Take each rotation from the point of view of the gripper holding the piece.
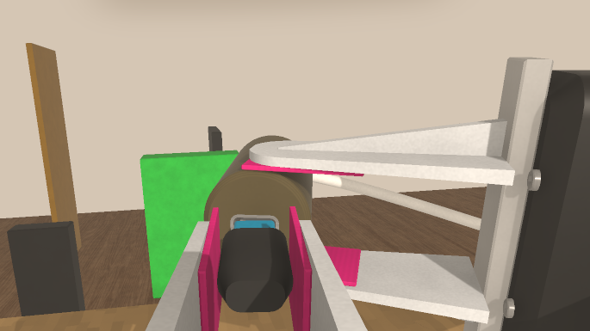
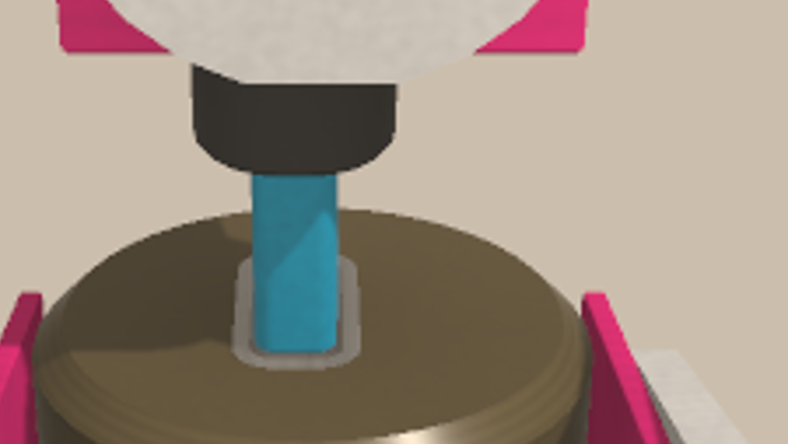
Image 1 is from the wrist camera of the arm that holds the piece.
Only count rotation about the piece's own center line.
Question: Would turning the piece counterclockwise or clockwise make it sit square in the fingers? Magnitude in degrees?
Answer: 0°
